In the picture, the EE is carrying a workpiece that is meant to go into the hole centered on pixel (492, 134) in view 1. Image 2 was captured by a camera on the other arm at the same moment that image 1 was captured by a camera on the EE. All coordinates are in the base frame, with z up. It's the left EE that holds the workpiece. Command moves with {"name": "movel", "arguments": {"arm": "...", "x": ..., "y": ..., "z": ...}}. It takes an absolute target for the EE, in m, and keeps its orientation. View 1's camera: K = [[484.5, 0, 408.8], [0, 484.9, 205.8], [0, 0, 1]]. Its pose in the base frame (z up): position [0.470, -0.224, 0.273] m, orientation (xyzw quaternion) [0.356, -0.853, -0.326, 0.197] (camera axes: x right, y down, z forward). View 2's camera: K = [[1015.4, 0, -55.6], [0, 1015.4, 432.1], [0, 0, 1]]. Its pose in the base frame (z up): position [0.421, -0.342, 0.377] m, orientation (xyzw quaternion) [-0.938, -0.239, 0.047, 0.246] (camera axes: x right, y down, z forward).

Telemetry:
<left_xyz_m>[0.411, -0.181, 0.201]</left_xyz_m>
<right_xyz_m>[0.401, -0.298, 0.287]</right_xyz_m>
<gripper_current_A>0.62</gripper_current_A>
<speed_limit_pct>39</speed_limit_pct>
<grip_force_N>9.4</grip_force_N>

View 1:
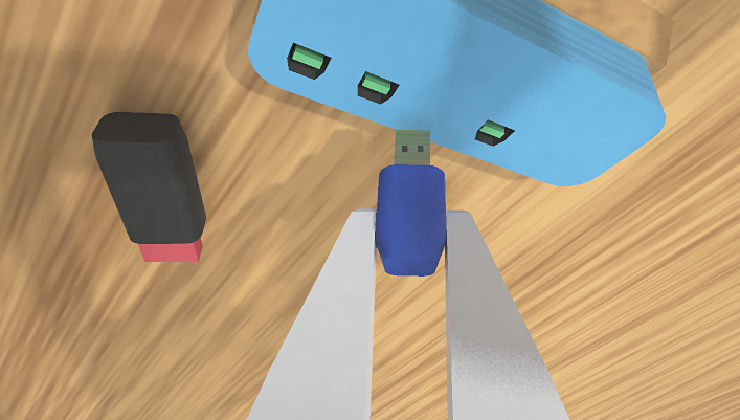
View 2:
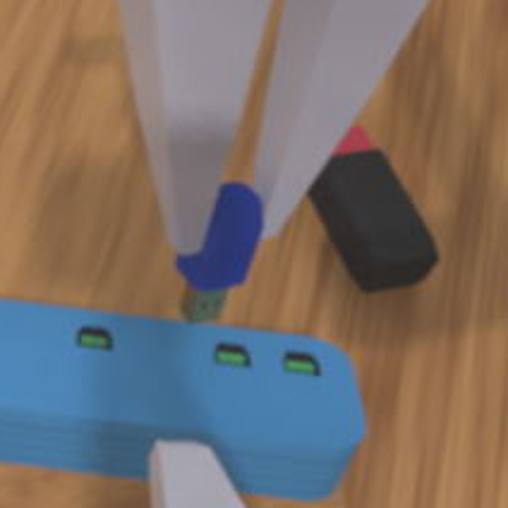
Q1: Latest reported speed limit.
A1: 39%
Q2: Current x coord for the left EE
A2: 0.411
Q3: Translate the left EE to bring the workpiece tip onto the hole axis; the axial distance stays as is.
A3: {"name": "movel", "arguments": {"arm": "left", "x": 0.390, "y": -0.191, "z": 0.201}}
